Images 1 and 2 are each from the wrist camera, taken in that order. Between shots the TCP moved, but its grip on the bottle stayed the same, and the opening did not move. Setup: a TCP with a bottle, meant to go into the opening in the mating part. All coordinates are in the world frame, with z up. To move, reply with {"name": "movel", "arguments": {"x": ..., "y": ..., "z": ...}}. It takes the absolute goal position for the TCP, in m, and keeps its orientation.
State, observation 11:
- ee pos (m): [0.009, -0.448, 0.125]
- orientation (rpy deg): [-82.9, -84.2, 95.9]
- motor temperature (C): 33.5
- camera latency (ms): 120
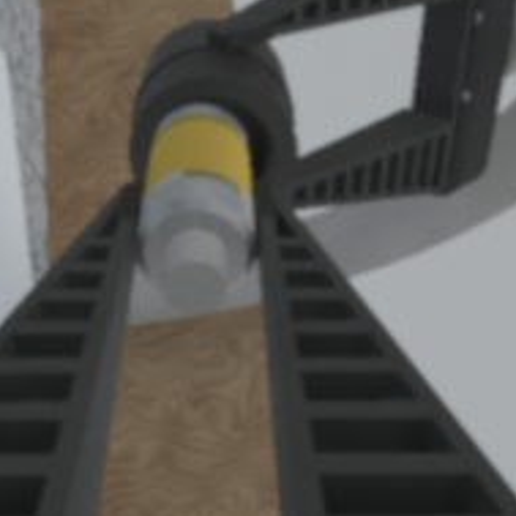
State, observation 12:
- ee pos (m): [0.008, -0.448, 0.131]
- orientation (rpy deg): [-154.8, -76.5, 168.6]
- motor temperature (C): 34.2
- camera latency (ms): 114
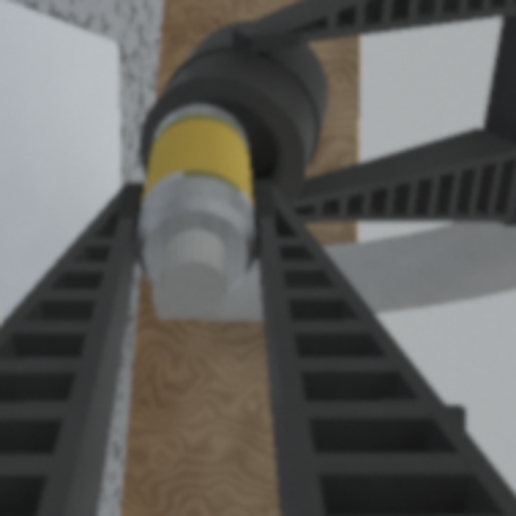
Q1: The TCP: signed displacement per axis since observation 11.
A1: [-0.001, 0.000, 0.006]
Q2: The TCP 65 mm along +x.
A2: {"name": "movel", "arguments": {"x": 0.073, "y": -0.448, "z": 0.131}}
